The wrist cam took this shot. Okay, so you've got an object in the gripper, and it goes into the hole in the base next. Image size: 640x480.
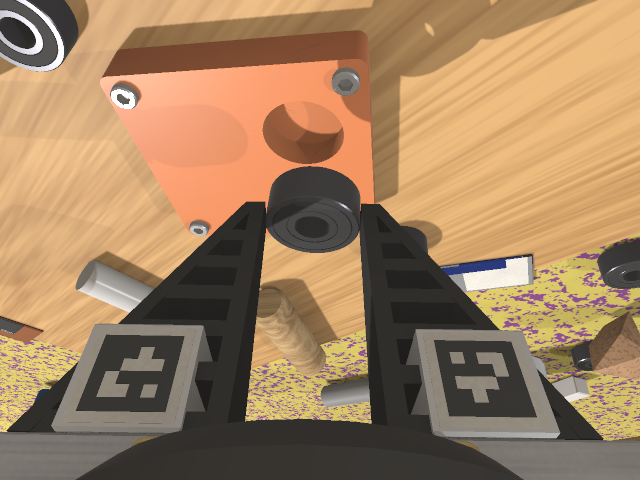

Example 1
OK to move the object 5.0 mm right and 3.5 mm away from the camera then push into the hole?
Not yet. That move goes the wrong way. Move the object 5.0 mm left and 3.5 mm away from the camera. Then push it straight in.
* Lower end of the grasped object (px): [315, 198]
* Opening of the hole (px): [303, 134]
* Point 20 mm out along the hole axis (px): [295, 188]
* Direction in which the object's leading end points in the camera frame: [0.07, -0.81, 0.58]
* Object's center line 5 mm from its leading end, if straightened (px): [313, 214]
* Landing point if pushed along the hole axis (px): [322, 127]
